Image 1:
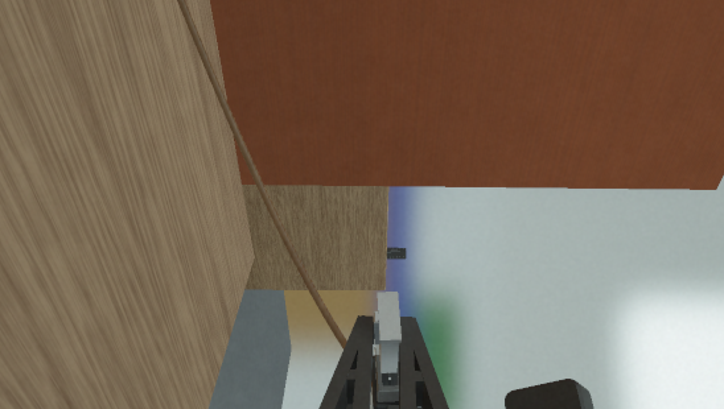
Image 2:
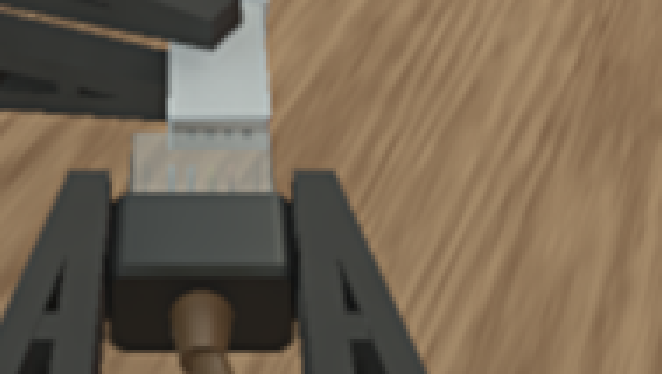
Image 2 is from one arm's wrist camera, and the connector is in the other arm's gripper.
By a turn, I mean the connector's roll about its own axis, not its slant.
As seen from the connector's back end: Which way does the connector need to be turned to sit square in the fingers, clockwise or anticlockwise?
clockwise
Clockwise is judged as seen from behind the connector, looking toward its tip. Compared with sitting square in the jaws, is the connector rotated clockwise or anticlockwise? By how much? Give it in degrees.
anticlockwise, 5°
